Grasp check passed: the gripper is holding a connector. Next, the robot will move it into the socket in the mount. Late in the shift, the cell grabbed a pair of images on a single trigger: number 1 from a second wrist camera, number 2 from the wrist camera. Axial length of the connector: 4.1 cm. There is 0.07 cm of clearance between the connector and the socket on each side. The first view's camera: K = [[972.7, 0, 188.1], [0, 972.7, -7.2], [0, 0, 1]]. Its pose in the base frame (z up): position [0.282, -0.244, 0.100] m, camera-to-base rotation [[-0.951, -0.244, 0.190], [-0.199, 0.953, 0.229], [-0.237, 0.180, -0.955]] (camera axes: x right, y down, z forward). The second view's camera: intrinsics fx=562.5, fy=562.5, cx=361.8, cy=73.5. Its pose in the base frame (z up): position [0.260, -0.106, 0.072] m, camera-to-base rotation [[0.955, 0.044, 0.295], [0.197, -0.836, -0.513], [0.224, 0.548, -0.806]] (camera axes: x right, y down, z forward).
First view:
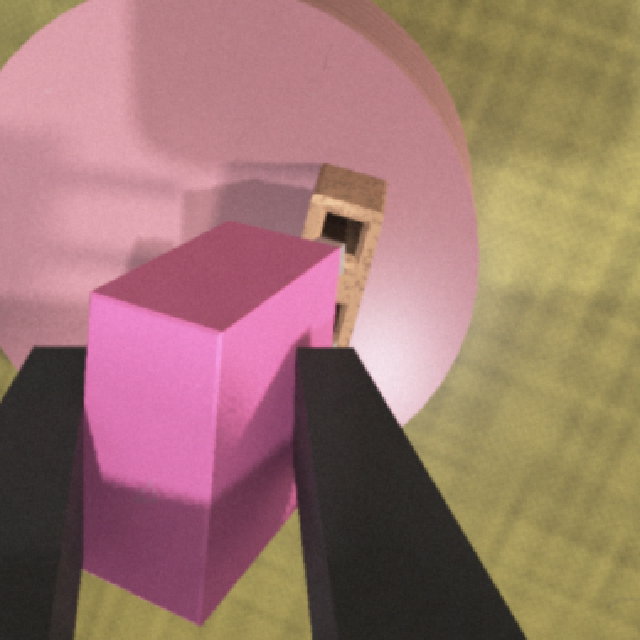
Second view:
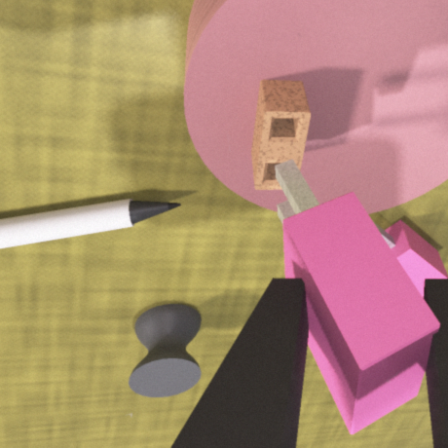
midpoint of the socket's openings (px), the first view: (329, 277)
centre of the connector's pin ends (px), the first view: (326, 303)
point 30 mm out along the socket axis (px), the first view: (299, 414)
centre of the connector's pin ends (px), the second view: (284, 188)
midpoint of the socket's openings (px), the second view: (281, 152)
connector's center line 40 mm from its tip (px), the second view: (389, 377)
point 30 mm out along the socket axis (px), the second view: (301, 270)
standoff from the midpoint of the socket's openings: 9.1 mm
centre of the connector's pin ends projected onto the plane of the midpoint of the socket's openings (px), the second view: (280, 157)
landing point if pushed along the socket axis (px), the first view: (333, 269)
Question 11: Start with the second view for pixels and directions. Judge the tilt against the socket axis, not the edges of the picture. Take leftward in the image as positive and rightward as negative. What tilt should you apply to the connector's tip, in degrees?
-16°
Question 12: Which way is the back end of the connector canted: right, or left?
It's canted right.
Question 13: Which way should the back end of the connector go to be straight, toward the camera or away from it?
Toward the camera, by 8°.
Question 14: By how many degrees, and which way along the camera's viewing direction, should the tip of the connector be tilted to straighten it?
8° away from the camera
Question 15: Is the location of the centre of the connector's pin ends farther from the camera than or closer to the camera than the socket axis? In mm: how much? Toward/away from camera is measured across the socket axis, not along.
farther, 1.2 mm
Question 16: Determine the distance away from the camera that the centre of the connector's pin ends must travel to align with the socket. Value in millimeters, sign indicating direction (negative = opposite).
-1.2
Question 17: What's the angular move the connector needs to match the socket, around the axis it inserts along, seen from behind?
10 degrees clockwise
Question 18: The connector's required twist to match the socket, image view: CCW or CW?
CW
